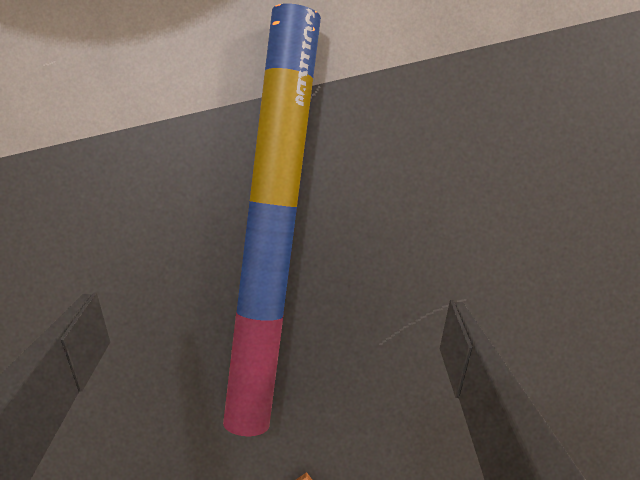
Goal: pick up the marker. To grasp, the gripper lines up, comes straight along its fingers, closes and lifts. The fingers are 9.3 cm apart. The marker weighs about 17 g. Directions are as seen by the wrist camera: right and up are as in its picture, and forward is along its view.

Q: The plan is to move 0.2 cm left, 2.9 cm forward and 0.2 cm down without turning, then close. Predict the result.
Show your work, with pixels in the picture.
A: Open fingertips: (140, 309) and (416, 314)
Their height above the table: 1.1 cm
Way in: clear.
The fingers overlap it by 0.9 cm from their tips.
Width at the pads: 1.5 cm
Once gripped, the pads press on it head-on.
Weight: about 17 g
Center of mass: (270, 228)
The pads can hold that.
Answer: It's held firmly, and lifts cleanly.

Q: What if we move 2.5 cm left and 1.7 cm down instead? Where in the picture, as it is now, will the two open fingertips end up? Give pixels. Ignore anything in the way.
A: (11, 378) and (352, 385)

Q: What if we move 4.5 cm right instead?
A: (270, 318) and (608, 324)

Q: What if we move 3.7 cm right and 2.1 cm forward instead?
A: (250, 306) and (539, 312)

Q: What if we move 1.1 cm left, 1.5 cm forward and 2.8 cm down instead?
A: (90, 399) and (394, 404)
